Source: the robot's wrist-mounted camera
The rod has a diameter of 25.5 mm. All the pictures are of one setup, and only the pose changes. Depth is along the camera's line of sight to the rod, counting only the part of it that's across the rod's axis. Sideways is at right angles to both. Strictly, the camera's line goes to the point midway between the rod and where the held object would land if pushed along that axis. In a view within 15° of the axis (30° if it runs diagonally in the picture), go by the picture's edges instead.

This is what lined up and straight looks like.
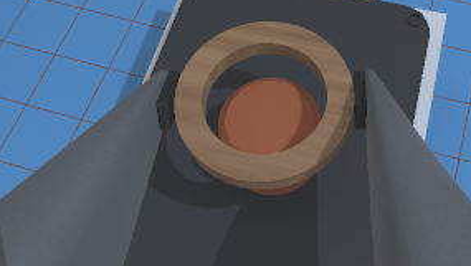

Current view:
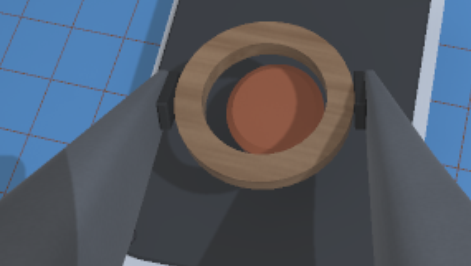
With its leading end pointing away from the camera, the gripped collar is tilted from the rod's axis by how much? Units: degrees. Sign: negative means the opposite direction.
-6
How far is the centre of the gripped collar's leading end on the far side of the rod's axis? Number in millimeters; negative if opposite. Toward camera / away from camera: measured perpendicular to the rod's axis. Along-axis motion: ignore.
-3.3
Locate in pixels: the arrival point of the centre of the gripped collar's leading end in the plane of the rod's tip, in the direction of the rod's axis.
[274, 121]
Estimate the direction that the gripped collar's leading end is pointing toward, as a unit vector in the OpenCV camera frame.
[0.00, 0.50, 0.87]

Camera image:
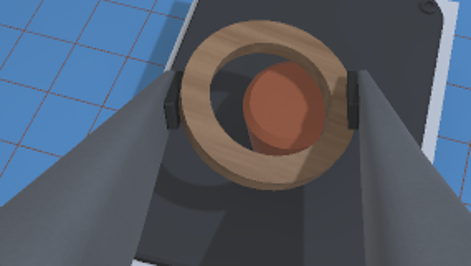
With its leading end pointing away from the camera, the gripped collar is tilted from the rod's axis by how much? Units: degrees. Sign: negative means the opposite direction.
4
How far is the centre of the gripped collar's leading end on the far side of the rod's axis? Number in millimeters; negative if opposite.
-6.0
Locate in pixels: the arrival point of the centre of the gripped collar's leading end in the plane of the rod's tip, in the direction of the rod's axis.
[270, 124]
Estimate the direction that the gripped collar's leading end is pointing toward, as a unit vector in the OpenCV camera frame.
[-0.31, 0.46, 0.83]

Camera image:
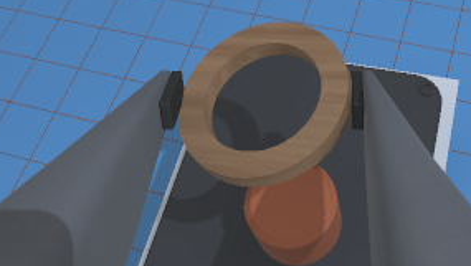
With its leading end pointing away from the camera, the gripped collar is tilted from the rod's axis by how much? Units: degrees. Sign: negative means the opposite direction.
-6
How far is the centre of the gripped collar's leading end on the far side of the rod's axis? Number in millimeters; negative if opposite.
11.0
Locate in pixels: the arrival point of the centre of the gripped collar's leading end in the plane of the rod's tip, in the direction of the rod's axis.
[287, 159]
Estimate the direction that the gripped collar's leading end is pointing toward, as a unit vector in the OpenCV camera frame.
[0.26, 0.53, 0.80]

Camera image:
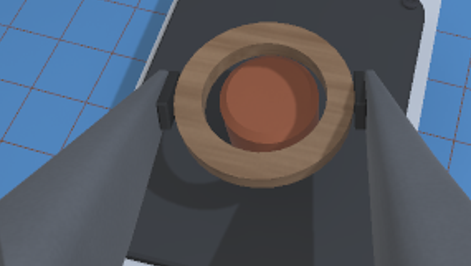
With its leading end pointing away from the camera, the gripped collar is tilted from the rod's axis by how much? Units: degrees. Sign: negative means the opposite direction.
-2
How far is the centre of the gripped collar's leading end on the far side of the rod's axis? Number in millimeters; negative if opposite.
-8.0
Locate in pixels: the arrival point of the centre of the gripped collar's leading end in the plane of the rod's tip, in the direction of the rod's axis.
[269, 122]
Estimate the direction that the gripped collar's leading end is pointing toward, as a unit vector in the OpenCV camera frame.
[0.00, 0.53, 0.85]

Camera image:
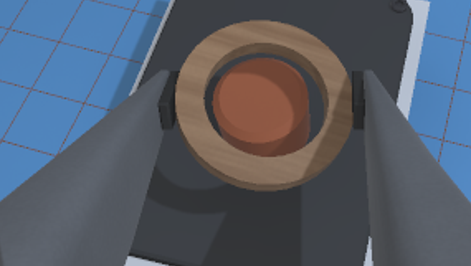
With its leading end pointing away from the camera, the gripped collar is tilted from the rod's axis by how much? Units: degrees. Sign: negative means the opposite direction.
5
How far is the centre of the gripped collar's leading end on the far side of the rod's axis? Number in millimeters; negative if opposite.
-10.9
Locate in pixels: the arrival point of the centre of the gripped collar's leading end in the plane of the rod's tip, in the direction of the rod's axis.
[269, 131]
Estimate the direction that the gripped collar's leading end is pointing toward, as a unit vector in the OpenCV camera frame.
[-0.20, 0.45, 0.87]

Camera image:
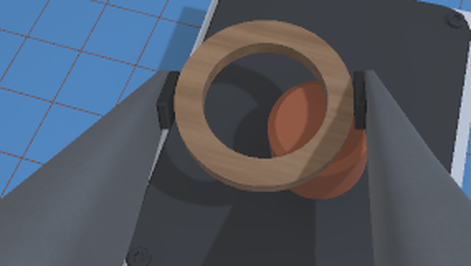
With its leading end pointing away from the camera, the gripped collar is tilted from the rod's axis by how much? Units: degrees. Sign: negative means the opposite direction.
4
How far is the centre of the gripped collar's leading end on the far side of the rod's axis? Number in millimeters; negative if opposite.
3.2
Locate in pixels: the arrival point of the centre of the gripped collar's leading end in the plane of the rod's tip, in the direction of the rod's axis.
[266, 115]
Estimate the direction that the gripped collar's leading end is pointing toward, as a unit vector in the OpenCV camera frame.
[-0.09, 0.43, 0.90]
